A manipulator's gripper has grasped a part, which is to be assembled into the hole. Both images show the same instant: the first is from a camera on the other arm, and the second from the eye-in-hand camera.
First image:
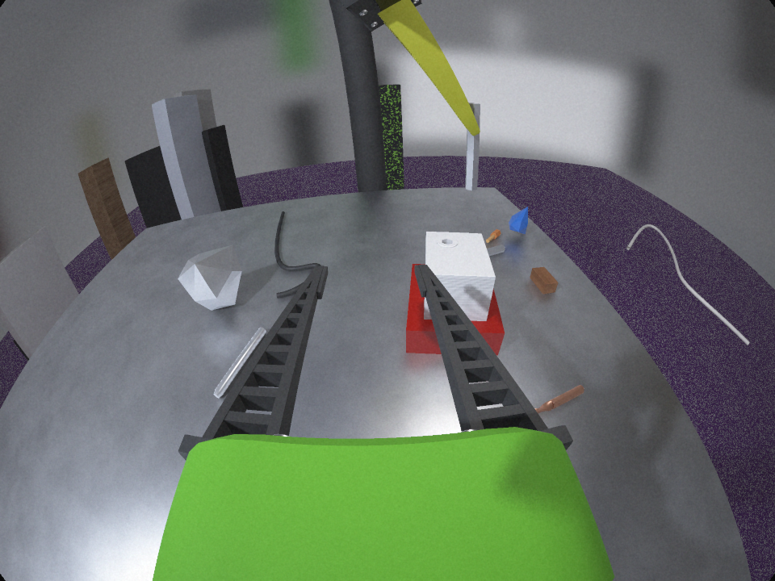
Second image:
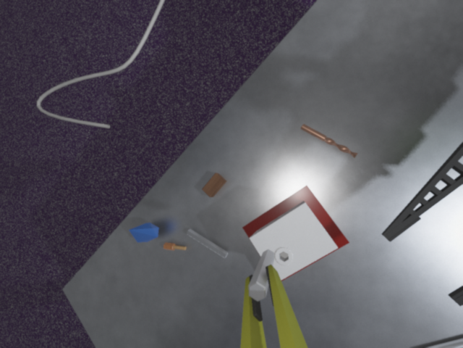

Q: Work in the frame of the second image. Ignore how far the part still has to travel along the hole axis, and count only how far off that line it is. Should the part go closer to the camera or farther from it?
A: Farther
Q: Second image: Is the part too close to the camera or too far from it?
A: Too close
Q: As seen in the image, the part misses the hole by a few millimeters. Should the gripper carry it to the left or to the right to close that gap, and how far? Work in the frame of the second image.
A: To the right, 12 mm
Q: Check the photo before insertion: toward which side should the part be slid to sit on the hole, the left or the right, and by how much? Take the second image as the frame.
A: The right, 12 mm
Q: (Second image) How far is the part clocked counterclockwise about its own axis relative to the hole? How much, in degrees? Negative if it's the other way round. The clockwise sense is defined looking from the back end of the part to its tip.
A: -1
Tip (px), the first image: (471,188)
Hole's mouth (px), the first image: (447,241)
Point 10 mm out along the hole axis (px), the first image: (448,230)
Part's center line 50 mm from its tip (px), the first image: (473,120)
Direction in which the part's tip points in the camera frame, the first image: [0.07, 0.77, 0.63]
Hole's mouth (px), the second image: (283,256)
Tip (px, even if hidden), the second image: (268,255)
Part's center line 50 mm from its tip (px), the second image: (260,282)
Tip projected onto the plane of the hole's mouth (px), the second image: (274,242)
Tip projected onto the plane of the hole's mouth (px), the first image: (466,242)
